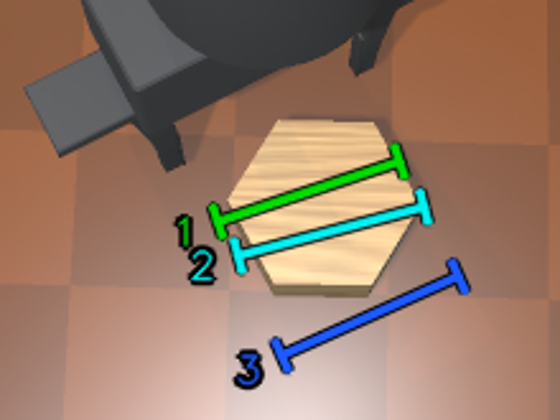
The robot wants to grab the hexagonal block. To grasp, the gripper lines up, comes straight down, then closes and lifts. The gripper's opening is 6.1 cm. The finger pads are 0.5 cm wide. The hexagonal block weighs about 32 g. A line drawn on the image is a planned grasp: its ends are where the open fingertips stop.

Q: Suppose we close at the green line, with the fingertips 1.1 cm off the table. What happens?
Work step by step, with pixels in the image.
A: Open fingertips: (217, 221) and (399, 161)
Way in: clear.
The fingers overlap it by 1.2 cm from their tips.
Width at the pads: 5.2 cm
Once gripped, the pads press on it about 10° from head-on.
Weight: about 32 g
Center of mass: (323, 210), 0.7 cm horizontally from the middle of where it's gripped
The pads can hold that.
Answer: It's held firmly, and lifts cleanly.
